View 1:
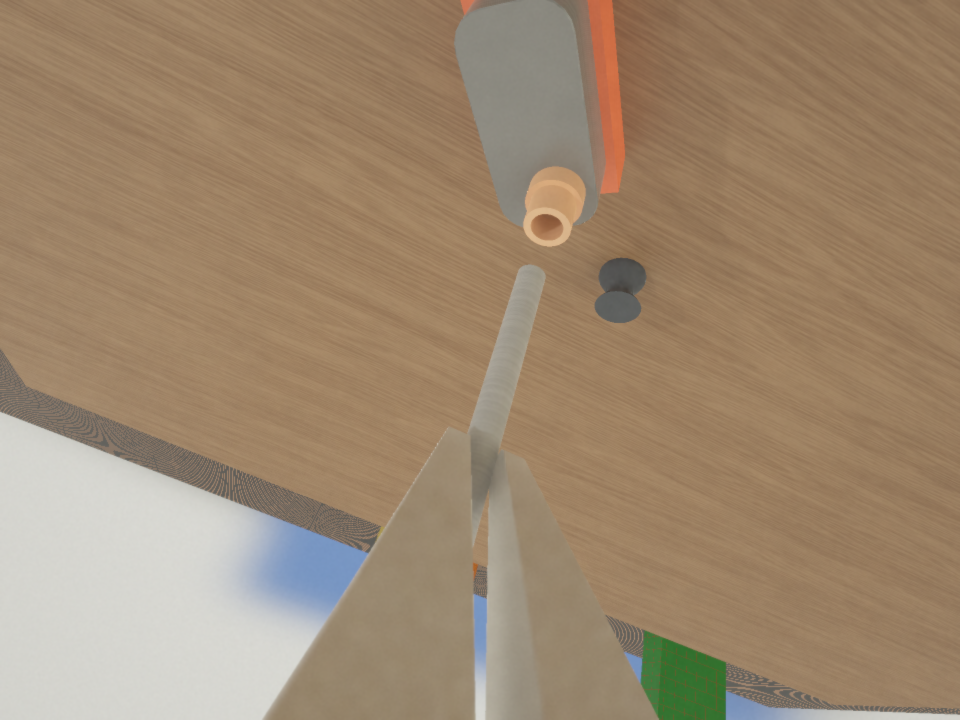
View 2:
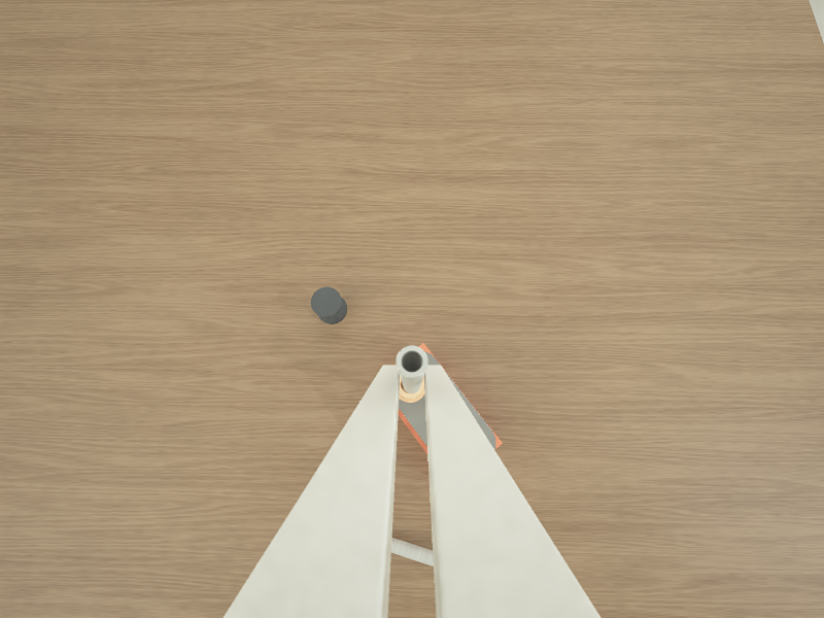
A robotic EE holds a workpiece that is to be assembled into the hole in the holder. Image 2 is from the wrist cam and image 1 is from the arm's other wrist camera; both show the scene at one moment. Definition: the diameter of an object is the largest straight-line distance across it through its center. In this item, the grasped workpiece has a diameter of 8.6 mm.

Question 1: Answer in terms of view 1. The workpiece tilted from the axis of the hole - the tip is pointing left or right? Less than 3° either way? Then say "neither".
neither

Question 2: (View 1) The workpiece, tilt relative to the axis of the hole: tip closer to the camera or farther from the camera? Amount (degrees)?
0°

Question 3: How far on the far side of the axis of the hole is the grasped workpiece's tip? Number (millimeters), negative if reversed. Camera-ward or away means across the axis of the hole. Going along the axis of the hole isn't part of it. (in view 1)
-2.8

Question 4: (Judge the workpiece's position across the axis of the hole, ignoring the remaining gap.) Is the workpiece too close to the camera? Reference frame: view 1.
Yes.
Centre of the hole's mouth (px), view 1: (546, 227)
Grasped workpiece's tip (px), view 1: (531, 275)
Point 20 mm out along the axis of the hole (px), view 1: (535, 268)
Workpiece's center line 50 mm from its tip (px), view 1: (492, 411)
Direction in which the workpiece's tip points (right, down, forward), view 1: [0.25, -0.78, 0.58]
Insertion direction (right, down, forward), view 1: [0.25, -0.78, 0.58]
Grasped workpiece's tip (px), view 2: (411, 385)
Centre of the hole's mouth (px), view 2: (410, 383)
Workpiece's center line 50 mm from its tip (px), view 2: (411, 376)
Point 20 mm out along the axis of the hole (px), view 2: (409, 380)
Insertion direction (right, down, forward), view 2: [0.00, 0.26, 0.97]
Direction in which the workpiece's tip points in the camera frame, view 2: [0.00, 0.26, 0.97]
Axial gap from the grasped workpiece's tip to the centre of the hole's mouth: 26.3 mm
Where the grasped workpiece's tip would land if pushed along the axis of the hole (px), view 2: (411, 388)
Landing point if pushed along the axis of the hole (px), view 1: (547, 220)

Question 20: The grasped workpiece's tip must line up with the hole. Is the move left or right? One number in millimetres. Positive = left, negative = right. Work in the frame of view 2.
1.1

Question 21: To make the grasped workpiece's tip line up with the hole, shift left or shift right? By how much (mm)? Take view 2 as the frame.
Left, 1.1 mm
